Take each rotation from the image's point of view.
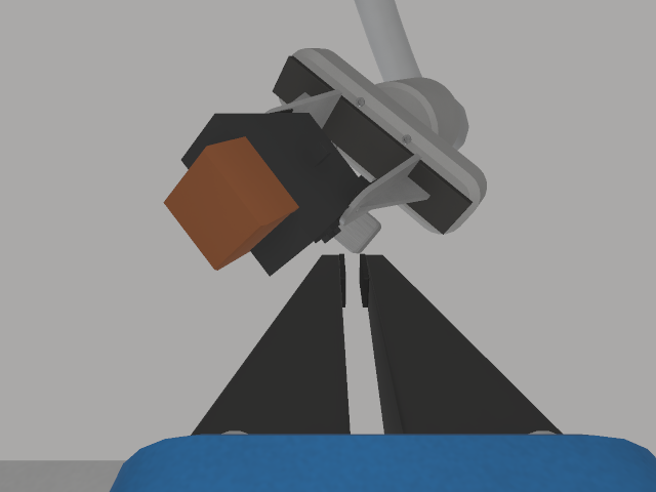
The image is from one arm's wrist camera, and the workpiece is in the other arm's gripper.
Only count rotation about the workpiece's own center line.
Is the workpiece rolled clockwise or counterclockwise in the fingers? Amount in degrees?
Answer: 14° clockwise

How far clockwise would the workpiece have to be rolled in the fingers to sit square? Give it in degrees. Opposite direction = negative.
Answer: -14
